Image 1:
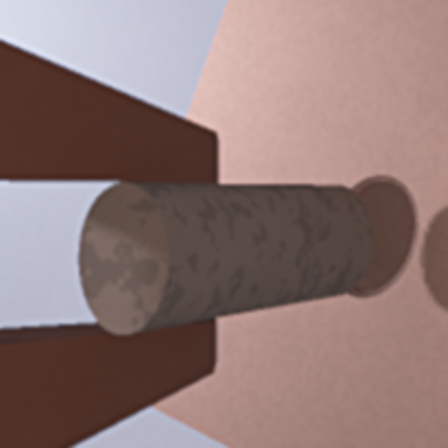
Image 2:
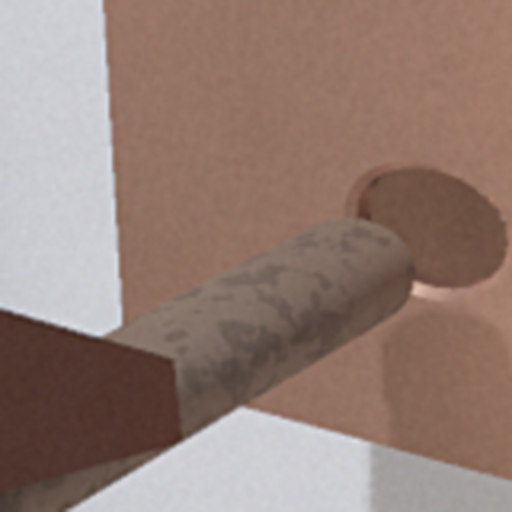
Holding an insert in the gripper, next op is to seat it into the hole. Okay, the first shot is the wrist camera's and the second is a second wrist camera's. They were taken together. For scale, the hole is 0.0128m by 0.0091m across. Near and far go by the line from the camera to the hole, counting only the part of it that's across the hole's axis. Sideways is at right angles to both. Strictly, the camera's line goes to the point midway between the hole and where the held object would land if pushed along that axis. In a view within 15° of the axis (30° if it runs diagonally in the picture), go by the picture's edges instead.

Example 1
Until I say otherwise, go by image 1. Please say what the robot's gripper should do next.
Twist the insert 21° clockwise, as seen from its tail end. Then slide it straight in.
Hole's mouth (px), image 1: [371, 236]
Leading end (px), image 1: [336, 240]
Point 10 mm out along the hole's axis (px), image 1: [338, 239]
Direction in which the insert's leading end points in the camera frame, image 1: [0.41, 0.01, 0.91]
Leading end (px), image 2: [346, 274]
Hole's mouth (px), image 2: [425, 231]
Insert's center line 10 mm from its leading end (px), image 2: [261, 321]
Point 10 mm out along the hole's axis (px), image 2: [349, 274]
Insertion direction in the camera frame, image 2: [0.62, -0.32, 0.72]
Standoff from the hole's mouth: 10.2 mm
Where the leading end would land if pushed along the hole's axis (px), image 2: [424, 230]
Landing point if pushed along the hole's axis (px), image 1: [370, 237]

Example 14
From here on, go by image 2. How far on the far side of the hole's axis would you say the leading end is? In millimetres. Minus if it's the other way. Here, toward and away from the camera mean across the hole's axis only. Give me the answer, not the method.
0.0
